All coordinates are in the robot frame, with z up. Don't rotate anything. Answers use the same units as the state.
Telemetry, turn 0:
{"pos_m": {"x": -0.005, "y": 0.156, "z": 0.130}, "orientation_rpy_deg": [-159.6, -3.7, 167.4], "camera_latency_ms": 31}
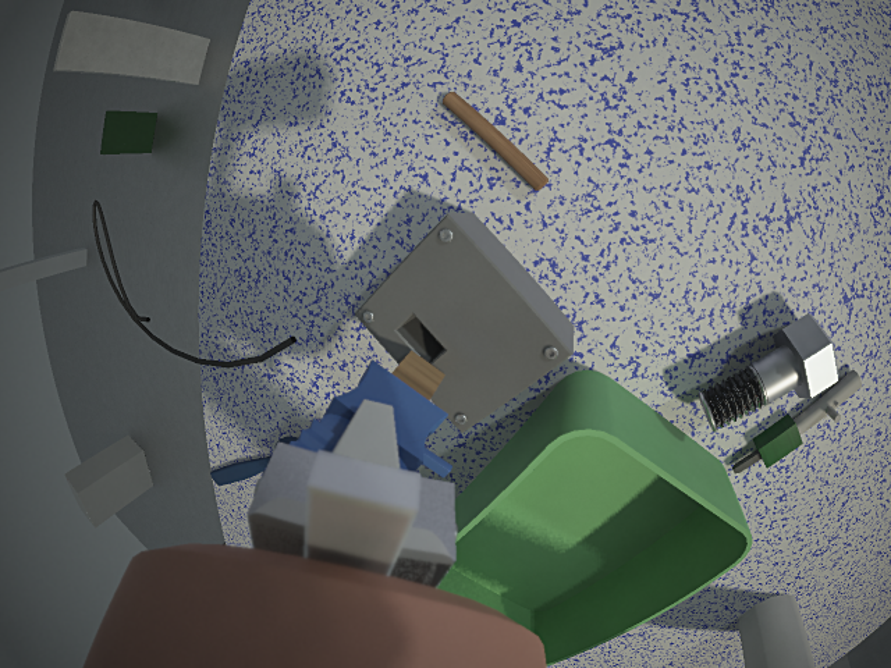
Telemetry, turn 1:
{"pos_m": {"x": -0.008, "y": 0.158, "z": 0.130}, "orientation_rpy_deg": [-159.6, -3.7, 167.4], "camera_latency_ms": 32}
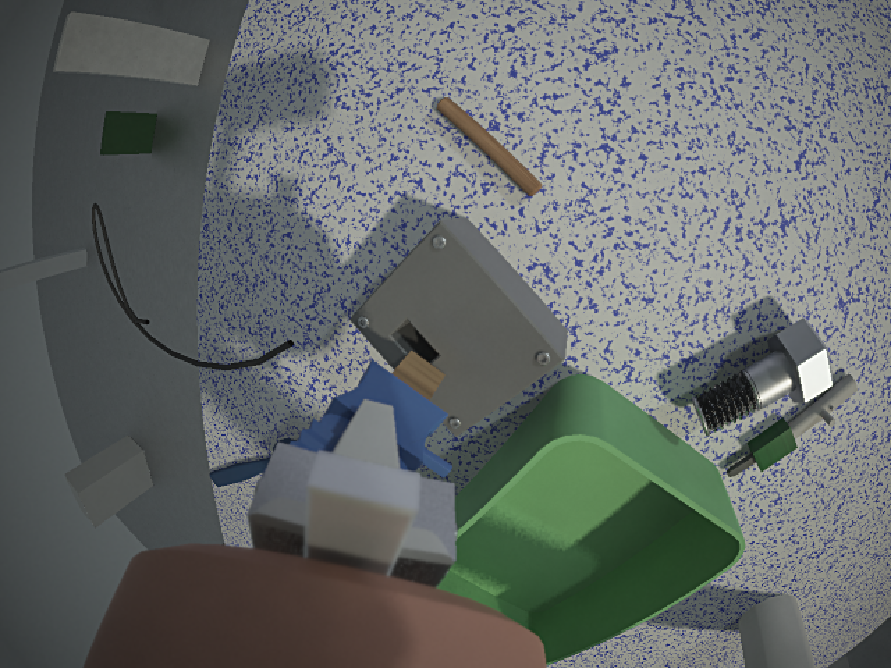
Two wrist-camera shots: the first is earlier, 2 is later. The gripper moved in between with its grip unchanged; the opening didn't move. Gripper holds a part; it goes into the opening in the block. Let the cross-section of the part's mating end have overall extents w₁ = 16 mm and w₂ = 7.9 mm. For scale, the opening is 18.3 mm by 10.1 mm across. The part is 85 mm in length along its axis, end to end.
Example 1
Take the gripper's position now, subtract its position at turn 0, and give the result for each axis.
{"x": -0.003, "y": 0.002, "z": 0.000}
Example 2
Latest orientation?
[-159.6, -3.7, 167.4]
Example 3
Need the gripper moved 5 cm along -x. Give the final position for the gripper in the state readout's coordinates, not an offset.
{"x": -0.058, "y": 0.158, "z": 0.130}
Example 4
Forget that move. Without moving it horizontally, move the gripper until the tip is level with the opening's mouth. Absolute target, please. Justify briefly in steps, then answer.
Now at {"x": -0.008, "y": 0.158, "z": 0.130}
Move by {"x": 0.000, "y": 0.000, "z": -0.001}
x: -0.008 + 0.000 = -0.008
y: 0.158 + 0.000 = 0.158
z: 0.130 - 0.001 = 0.129
Answer: {"x": -0.008, "y": 0.158, "z": 0.129}
